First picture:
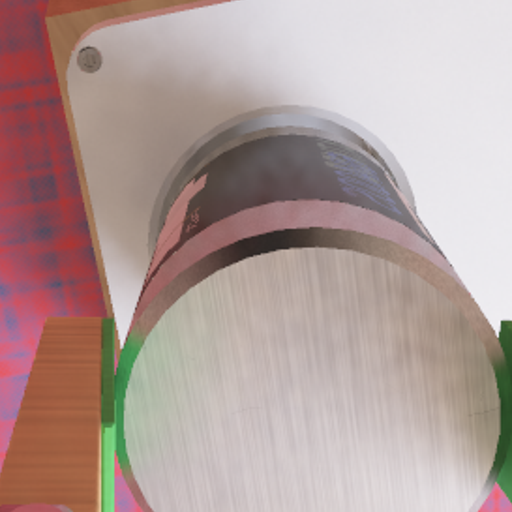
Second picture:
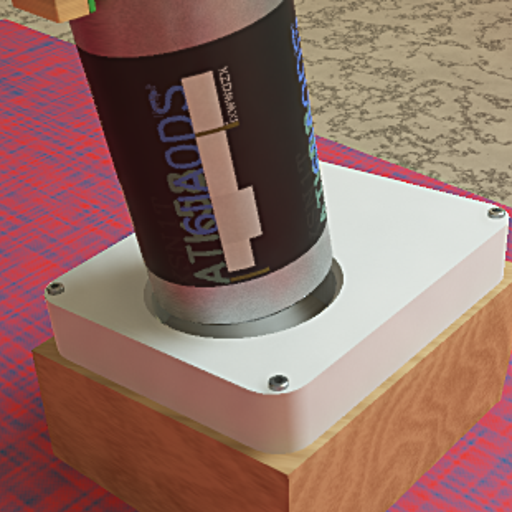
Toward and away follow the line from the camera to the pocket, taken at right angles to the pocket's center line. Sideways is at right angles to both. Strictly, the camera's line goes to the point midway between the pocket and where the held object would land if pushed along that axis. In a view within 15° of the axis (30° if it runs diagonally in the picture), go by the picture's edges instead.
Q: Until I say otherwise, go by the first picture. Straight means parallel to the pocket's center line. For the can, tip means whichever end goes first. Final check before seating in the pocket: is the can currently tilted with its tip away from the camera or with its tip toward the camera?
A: It is tilted with its tip 5° away from the camera.
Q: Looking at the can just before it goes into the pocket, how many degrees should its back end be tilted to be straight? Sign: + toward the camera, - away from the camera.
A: -5°
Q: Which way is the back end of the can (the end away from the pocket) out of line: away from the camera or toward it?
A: Toward it
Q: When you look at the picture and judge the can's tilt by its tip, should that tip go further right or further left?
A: The tip should go further left.
